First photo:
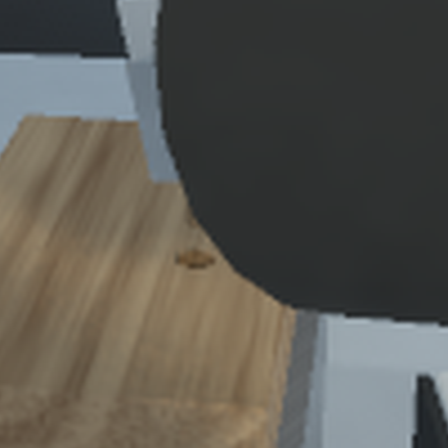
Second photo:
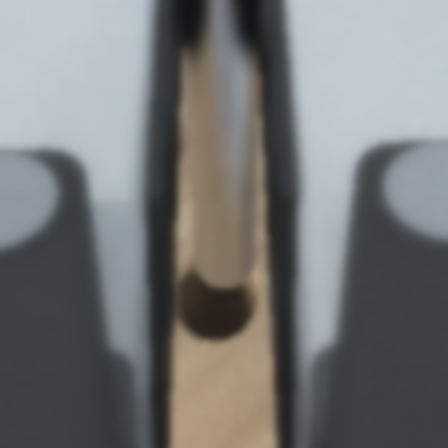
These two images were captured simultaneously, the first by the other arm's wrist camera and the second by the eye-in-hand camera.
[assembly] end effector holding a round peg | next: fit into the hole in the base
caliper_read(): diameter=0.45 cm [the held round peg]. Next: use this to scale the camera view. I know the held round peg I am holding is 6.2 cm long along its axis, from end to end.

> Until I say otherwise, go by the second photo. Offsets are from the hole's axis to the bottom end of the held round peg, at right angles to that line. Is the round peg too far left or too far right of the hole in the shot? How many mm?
Right, 0.7 mm
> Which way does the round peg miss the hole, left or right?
right
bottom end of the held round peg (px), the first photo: [199, 222]
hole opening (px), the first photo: [196, 257]
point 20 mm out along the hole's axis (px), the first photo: [197, 144]
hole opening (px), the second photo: [216, 295]
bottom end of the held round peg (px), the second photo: [225, 256]
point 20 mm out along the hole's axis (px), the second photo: [214, 156]
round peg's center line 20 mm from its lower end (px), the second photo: [222, 106]
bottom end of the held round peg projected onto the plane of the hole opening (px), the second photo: [225, 295]
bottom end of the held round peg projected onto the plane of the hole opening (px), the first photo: [199, 256]
